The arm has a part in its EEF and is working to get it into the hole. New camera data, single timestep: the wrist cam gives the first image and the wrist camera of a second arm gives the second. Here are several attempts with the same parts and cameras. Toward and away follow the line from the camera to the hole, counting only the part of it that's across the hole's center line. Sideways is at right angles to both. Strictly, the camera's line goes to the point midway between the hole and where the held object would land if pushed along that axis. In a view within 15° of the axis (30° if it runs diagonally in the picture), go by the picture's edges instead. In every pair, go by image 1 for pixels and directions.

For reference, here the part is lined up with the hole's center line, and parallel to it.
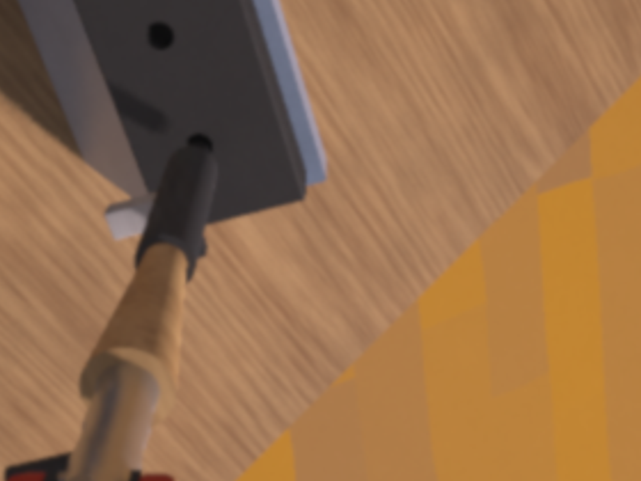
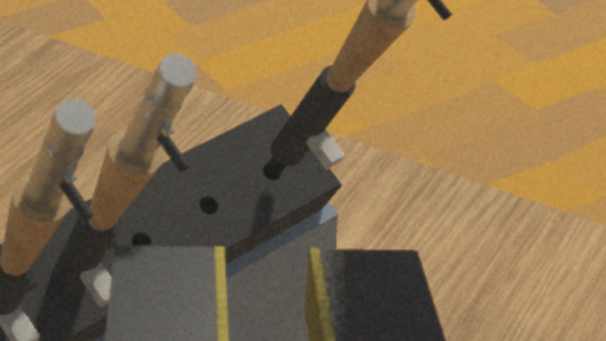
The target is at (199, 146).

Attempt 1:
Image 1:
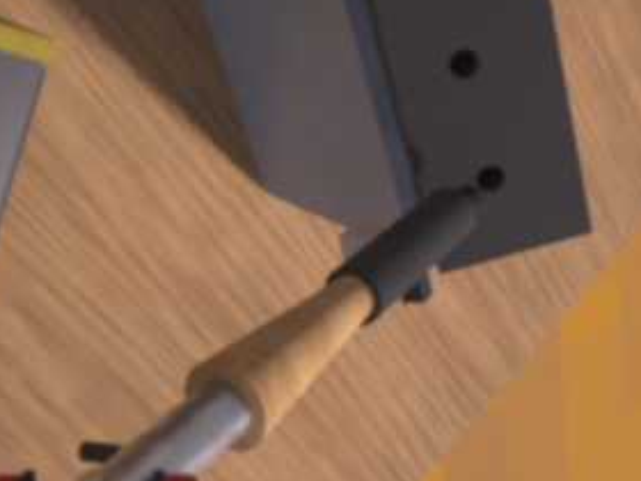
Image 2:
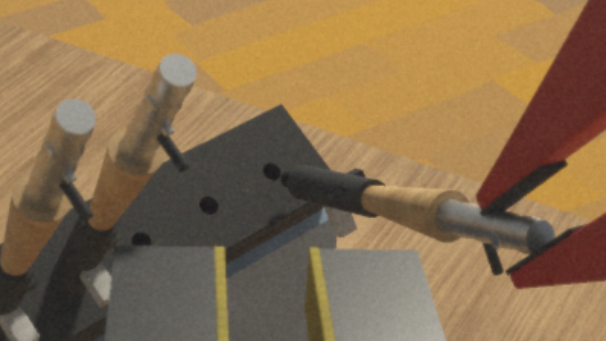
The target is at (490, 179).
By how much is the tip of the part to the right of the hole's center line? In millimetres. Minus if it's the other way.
-3.9
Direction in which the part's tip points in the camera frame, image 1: [0.51, -0.32, 0.80]

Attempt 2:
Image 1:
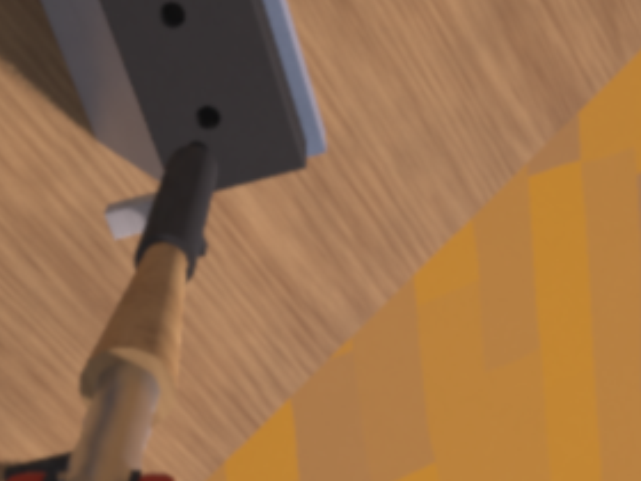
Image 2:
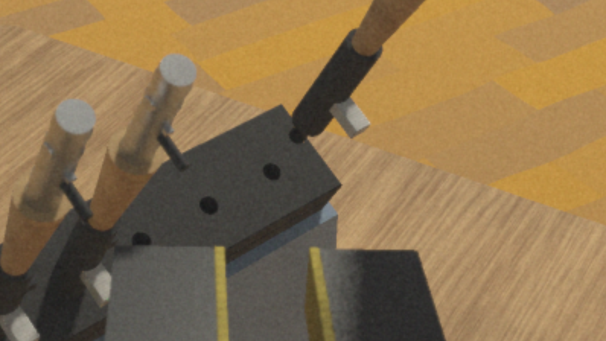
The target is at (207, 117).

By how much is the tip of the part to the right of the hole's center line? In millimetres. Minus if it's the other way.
-0.1

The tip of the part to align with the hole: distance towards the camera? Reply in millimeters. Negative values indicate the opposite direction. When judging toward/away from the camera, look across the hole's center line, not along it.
-0.2
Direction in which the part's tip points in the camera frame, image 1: [0.01, -0.41, 0.91]

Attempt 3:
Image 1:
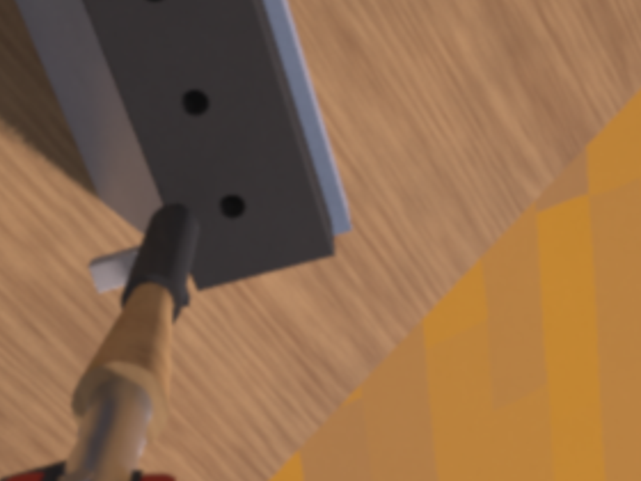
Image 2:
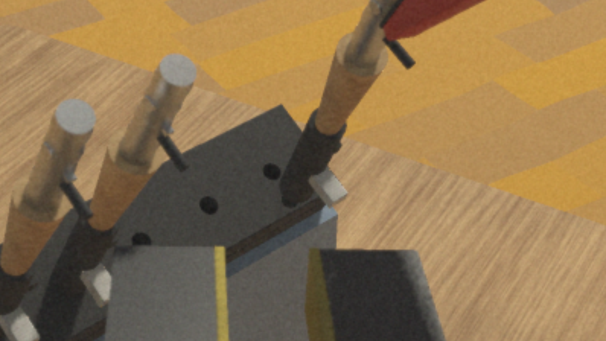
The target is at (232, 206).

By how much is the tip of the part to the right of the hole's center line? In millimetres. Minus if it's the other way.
-8.2

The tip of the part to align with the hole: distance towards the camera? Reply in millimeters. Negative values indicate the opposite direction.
1.7
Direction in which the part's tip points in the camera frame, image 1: [-0.04, -0.29, 0.96]
